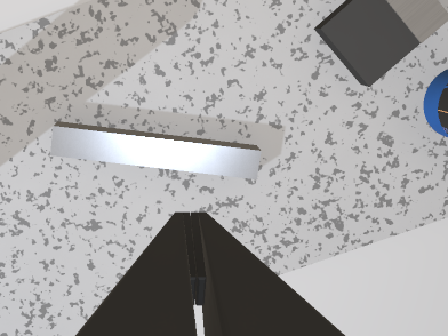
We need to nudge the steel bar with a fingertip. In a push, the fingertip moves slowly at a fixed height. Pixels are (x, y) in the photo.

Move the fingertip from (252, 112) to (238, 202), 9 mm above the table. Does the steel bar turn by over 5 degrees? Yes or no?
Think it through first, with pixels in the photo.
In the photo, it goes mostly down.
The center of mass is at (156, 150).
The push's line passes right of the center of mass.
Pushing down, right of the center of mass, turns it clockwise.
Answer: Yes
